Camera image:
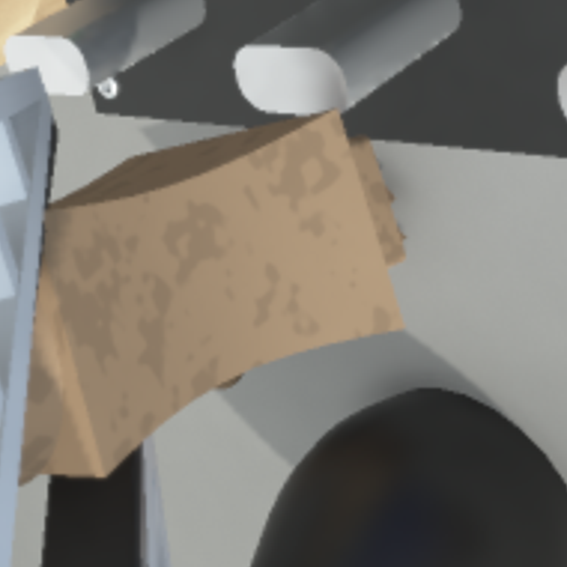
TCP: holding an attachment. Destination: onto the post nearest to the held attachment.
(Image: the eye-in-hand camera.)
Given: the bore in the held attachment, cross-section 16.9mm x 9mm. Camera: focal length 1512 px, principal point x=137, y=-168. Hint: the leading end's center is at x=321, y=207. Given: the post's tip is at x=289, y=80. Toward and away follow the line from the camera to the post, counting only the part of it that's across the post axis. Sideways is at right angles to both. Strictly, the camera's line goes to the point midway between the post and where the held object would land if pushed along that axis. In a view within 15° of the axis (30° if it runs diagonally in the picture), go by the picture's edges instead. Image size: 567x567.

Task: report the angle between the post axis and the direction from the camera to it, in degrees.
46

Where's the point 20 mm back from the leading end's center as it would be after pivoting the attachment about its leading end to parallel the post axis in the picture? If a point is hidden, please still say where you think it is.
x=203, y=301

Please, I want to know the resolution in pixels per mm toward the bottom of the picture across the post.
8.9

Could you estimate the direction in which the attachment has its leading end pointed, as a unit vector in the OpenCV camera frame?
[0.77, -0.12, 0.62]

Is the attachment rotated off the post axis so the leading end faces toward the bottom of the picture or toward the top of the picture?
down

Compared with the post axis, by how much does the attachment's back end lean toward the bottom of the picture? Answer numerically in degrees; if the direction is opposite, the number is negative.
-12

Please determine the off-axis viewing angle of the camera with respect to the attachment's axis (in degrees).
48

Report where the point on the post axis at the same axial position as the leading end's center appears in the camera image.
x=240, y=113

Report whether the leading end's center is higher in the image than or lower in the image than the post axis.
lower

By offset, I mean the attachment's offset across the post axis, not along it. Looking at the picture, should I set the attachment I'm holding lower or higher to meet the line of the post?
higher

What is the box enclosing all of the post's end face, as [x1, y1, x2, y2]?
[234, 46, 347, 116]

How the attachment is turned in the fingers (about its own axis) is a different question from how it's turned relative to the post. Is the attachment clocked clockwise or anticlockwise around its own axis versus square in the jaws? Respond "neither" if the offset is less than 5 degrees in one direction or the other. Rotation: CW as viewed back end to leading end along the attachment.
anticlockwise

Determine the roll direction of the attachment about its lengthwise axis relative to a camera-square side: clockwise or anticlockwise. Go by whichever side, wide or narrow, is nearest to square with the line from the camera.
clockwise

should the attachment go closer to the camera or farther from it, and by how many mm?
farther from the camera, 1.8 mm

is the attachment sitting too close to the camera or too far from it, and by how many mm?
too close to the camera, 1.8 mm

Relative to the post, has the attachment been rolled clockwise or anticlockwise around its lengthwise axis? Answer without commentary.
anticlockwise

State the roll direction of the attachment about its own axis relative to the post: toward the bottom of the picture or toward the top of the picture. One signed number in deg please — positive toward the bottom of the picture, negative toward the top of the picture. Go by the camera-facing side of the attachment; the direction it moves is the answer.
-15

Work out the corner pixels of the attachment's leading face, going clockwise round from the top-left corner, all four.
x=242, y=160, x=370, y=133, x=410, y=260, x=276, y=275

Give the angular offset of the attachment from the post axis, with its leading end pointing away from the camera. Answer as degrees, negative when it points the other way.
0

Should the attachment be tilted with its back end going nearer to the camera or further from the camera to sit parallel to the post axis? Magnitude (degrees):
0 degrees

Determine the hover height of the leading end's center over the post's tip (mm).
9.0

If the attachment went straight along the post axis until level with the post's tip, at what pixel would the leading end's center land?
x=368, y=170
